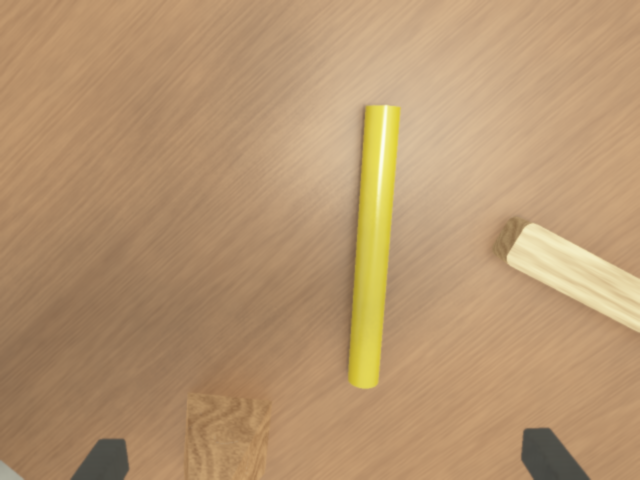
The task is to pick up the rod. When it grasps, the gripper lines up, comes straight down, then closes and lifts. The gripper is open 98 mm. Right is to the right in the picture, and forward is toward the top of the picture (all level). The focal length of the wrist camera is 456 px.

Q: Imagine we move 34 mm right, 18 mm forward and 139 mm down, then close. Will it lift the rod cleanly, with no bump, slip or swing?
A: Yes

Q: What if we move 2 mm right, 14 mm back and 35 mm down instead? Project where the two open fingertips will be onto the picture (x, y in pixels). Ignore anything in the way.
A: [180, 418] and [477, 411]

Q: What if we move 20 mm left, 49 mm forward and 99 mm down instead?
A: [163, 201] and [387, 196]
